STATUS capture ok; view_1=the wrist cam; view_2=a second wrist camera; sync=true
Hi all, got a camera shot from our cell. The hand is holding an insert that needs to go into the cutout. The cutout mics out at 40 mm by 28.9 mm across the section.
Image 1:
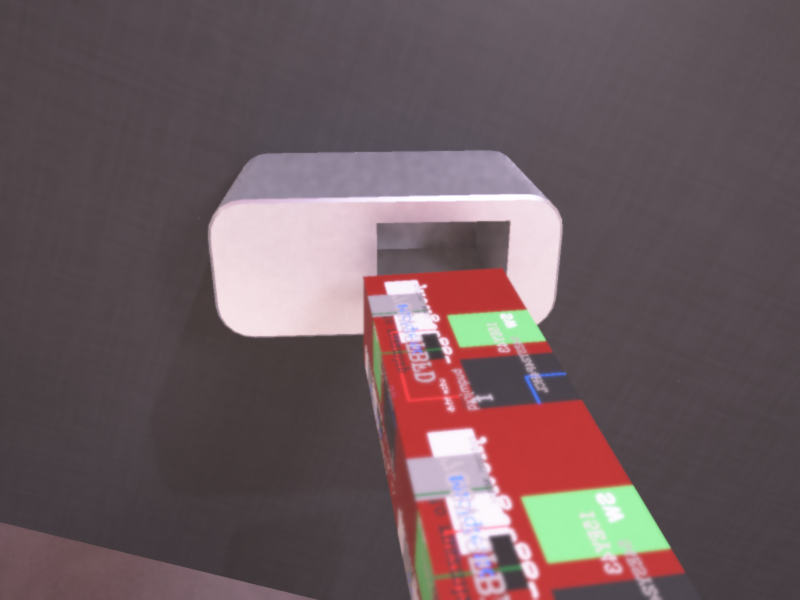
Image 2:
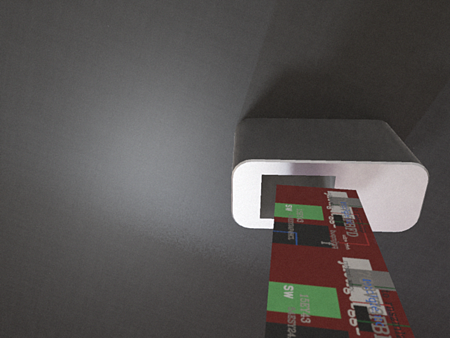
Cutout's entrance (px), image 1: (442,267)
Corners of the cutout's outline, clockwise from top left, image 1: (376,223), (510,220), (504,308), (377,311)
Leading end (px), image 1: (431,314)

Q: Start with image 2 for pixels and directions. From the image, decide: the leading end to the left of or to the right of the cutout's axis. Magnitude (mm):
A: Right, 7 mm
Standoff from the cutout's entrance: 22 mm
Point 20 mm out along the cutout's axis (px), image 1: (451,292)
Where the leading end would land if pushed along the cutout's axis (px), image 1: (424,284)
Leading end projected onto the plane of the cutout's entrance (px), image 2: (307,189)
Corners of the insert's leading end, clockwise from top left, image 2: (276,184), (356,189), (349,239), (273,232)

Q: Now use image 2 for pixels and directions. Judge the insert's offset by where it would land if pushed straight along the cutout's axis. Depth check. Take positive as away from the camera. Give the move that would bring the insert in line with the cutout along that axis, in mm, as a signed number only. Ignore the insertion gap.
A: +4

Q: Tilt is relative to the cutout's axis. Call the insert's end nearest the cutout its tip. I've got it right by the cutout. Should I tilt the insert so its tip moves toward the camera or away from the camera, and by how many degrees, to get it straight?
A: Tip toward the camera, 9°

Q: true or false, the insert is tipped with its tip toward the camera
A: false

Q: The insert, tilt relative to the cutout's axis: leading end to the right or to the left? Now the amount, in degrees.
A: Right, 3°

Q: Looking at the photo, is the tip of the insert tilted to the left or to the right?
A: To the right.
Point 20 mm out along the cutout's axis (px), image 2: (300,218)
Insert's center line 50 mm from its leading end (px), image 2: (320,268)
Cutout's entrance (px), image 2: (296,198)

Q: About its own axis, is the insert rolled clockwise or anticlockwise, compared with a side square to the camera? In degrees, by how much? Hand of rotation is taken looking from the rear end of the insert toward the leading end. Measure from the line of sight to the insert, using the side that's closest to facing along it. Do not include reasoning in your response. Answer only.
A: Clockwise, 11°
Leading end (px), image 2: (313,212)
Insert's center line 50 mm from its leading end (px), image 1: (476,436)
